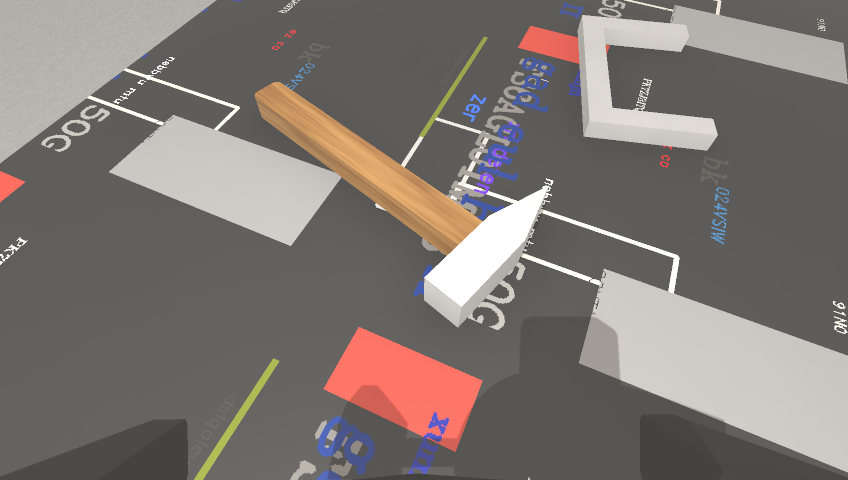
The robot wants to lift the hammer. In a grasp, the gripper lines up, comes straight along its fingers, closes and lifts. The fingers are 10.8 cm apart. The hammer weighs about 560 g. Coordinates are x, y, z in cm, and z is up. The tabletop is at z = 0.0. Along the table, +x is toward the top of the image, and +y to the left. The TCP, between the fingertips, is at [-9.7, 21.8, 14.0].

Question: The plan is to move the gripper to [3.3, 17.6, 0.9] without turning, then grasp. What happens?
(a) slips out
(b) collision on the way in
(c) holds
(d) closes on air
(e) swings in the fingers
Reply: c
